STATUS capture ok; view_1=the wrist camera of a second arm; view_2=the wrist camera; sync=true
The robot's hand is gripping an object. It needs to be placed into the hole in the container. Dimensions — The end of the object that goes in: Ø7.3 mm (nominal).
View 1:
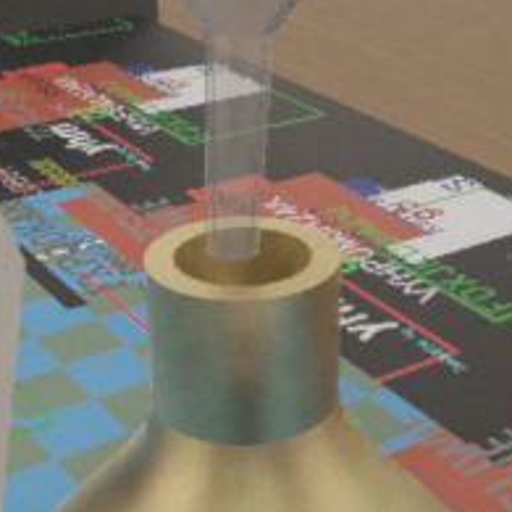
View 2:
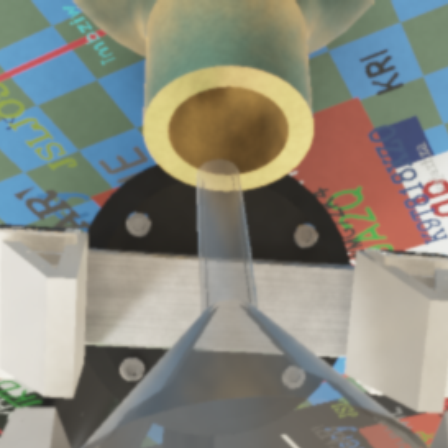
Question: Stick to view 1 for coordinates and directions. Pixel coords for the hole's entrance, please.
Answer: (242, 255)
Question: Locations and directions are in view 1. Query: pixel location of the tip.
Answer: (232, 251)
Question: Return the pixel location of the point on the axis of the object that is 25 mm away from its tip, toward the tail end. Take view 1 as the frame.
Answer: (239, 25)
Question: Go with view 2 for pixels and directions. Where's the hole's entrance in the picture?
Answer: (228, 133)
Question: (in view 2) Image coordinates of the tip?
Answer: (217, 175)
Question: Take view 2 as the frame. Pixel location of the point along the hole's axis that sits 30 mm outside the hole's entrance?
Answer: (232, 321)
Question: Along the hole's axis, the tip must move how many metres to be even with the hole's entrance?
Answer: 0.003 m
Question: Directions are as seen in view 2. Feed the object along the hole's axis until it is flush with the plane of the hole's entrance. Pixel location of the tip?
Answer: (217, 159)
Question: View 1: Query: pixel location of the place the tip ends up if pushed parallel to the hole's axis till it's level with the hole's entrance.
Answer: (232, 274)
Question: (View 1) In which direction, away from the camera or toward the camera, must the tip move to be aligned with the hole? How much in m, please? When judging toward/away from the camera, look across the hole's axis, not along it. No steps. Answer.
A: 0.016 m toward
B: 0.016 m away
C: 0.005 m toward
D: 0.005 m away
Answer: D
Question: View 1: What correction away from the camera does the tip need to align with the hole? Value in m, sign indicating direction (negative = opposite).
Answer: 0.005
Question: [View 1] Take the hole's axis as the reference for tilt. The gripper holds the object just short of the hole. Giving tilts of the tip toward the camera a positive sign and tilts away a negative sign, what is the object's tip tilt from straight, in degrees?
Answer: +4°
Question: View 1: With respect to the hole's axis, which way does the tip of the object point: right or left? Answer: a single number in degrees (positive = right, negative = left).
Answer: -3
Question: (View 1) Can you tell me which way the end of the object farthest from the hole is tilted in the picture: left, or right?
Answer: Right
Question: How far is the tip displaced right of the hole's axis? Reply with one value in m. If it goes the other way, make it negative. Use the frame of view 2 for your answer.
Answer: -0.002
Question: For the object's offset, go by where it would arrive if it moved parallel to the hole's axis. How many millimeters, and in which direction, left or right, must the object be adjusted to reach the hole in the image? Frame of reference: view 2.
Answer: 2 mm, right
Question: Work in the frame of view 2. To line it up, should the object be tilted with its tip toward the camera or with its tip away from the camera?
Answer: Tilt it 3° with its tip toward the camera.
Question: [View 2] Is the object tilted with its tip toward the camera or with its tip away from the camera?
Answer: It's tilted 3° with its tip away from the camera.
